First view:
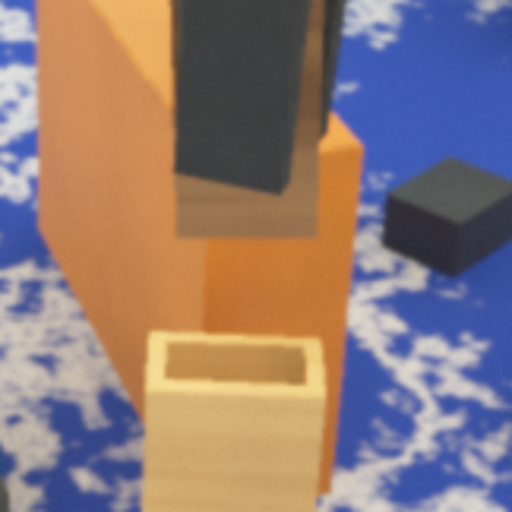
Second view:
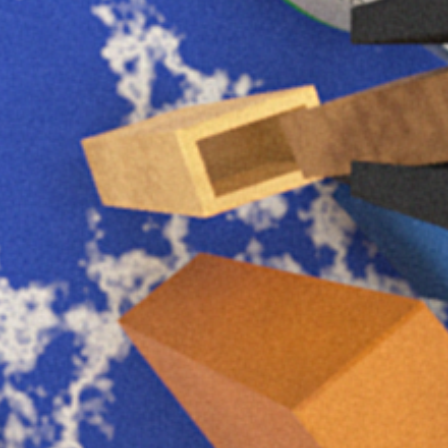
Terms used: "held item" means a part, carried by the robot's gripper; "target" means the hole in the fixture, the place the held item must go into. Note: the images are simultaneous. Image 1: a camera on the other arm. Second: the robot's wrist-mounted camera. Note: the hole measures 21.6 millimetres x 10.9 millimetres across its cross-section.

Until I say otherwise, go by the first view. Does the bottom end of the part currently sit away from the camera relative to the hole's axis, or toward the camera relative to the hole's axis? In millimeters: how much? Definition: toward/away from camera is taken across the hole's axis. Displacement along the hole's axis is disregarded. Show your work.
The first view: tip at [246, 220], hole at [235, 362]
The second view: tip at [352, 128], hole at [260, 150]
Let g be the gap along the axis, d the offset away from the first view's camera, and s the offset to the right in the first view
s ≈ 0.4 mm
In the first view it looks 20.6 mm out along the axis: 0.83 g + 0.55 d = 20.6
In the second view it looks -2.7 mm across the axis (down is positive): 0.97 d + 0.23 s = -2.7
Solving: g = 26.7 mm, d = -2.9 mm
Final answer: 2.9 mm toward
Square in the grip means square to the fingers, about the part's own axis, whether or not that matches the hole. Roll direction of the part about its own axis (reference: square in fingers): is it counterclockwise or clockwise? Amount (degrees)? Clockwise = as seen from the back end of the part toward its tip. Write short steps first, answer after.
Across its tip, its midline runs from [177, 220] to [316, 221]
Square in the fingers, that would run from [180, 209] to [314, 232]
So it's rolled about 17° counterclockwise
Final answer: 17° counterclockwise
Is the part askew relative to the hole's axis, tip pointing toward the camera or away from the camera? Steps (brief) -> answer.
Tip at [246, 220]
10 mm back along its center line: [246, 162]
If it were straight, that would be at [250, 159]
The difference has a component of 2.7 px toward the camera
At about 3.26 px/mm, that's 2.7 / 3.26 = 0.8 mm
Its back end leans asin(0.8 / 10) = 5° that way, so its tip points away from the camera
Final answer: Away
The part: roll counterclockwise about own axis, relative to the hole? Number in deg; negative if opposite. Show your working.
Across its tip, its midline runs from [177, 220] to [316, 221]
Matched to the hole, that would run from [177, 221] to [316, 220]
So it's rolled about 1° clockwise
Final answer: -1
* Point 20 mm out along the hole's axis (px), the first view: [242, 250]
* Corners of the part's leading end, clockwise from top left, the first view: [178, 202], [316, 203], [317, 239], [175, 239]
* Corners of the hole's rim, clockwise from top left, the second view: [194, 140], [305, 103], [327, 161], [215, 198]
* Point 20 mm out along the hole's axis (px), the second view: [332, 147]
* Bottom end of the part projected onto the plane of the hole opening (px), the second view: [253, 135]
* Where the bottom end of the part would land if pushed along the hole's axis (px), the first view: [237, 373]
